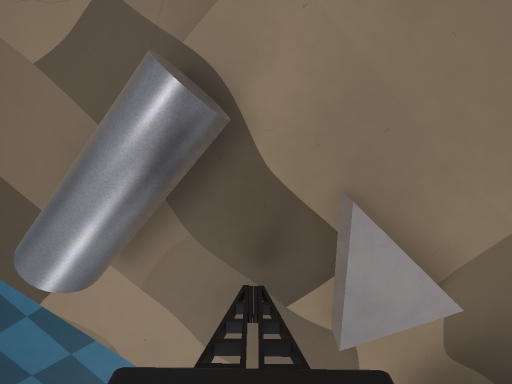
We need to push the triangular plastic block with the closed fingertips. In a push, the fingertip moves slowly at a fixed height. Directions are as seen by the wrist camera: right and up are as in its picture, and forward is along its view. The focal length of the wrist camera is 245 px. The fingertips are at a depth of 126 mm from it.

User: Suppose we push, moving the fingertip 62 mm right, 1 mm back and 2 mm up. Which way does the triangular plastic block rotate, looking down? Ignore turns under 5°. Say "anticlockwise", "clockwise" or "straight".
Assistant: straight
